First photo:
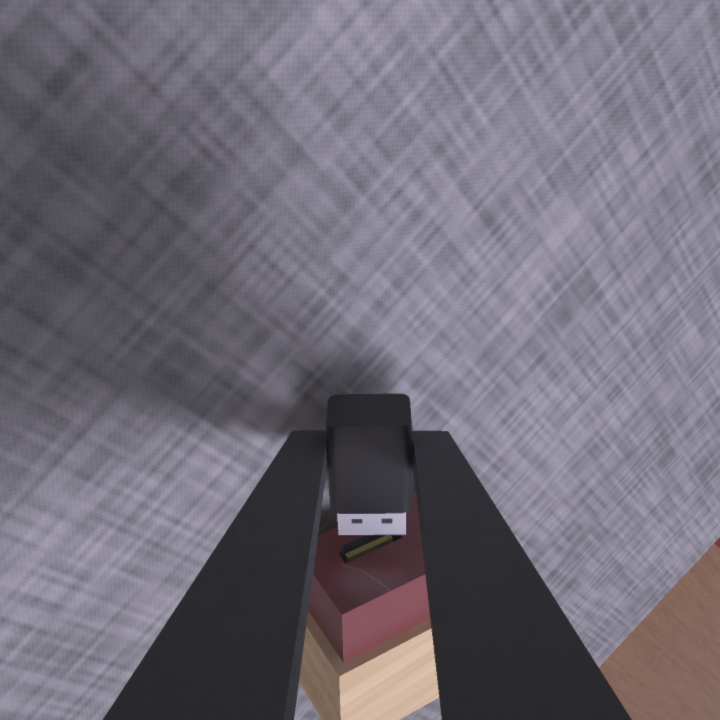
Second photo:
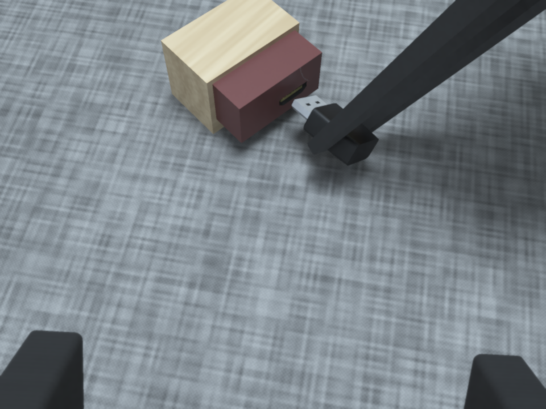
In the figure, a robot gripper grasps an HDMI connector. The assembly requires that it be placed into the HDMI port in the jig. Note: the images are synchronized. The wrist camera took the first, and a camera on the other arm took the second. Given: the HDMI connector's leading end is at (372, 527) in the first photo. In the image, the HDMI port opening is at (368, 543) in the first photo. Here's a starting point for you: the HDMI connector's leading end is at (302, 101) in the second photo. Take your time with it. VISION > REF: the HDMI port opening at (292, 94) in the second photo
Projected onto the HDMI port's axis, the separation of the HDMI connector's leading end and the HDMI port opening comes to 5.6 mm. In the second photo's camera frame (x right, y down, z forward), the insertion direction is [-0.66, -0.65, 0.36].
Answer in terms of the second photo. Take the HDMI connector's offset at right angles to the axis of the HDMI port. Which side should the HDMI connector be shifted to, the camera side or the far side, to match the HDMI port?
The far side, 1.0 mm.

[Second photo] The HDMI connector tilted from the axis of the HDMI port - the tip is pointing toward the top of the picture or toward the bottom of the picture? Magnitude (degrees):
1 deg down

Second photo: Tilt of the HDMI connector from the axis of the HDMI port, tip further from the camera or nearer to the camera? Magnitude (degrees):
1 deg nearer

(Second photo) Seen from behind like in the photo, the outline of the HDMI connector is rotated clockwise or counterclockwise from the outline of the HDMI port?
clockwise

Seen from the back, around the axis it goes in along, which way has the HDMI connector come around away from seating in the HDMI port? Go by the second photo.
Clockwise
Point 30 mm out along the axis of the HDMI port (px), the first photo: (368, 434)
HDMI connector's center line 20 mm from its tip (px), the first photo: (370, 456)
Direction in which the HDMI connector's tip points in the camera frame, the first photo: [0.03, 0.82, 0.58]
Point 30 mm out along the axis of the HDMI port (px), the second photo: (347, 142)
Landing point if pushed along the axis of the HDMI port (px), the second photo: (292, 93)
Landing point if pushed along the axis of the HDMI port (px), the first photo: (372, 546)

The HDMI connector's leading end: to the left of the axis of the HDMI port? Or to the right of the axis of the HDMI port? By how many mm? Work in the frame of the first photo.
0.7 mm right

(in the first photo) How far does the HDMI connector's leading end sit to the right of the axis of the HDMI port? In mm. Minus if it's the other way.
0.7
